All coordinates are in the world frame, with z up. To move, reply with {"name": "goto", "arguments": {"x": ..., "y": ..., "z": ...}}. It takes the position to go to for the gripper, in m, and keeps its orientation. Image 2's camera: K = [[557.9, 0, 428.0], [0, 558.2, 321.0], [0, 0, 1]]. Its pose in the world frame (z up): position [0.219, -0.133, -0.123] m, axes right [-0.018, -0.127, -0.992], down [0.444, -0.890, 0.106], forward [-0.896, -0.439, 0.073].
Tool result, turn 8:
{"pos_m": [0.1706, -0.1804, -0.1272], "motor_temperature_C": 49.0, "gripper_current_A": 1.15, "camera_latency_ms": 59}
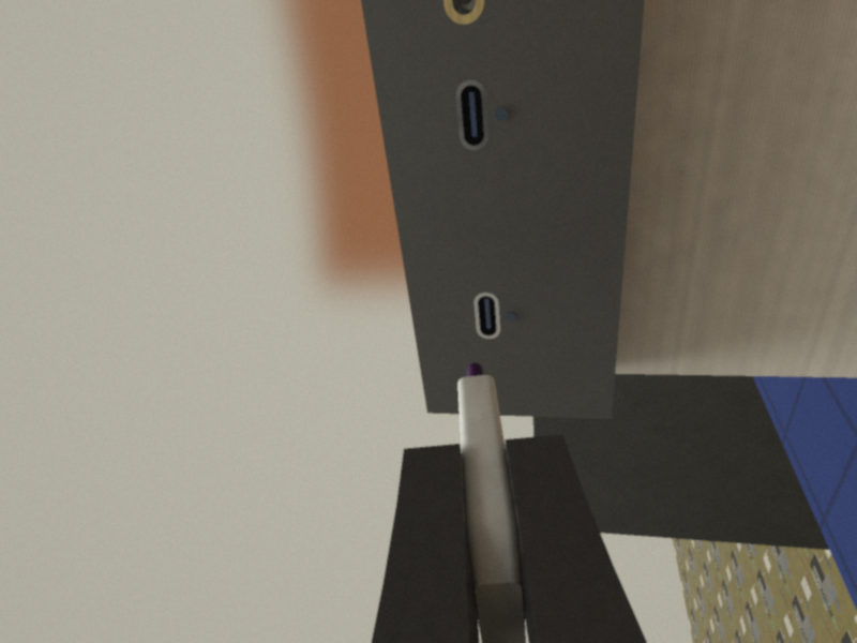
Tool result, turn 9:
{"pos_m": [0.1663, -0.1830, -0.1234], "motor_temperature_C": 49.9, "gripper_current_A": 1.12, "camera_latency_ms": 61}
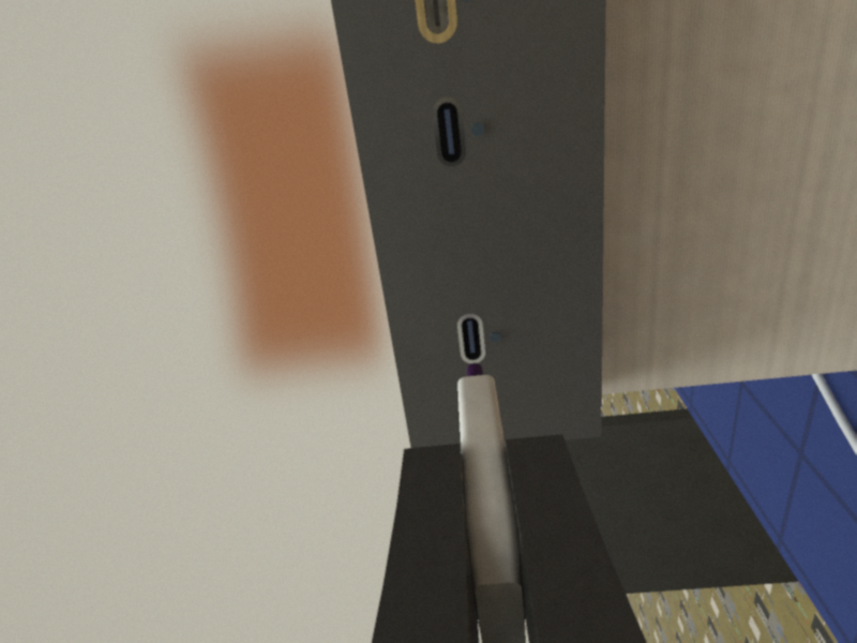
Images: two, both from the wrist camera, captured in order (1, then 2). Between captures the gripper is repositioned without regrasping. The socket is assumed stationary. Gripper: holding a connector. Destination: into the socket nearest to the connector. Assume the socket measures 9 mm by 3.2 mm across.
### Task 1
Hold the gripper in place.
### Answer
{"name": "goto", "arguments": {"x": 0.1663, "y": -0.1830, "z": -0.1234}}
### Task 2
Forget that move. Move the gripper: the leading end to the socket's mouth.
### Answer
{"name": "goto", "arguments": {"x": 0.1511, "y": -0.1830, "z": -0.1234}}
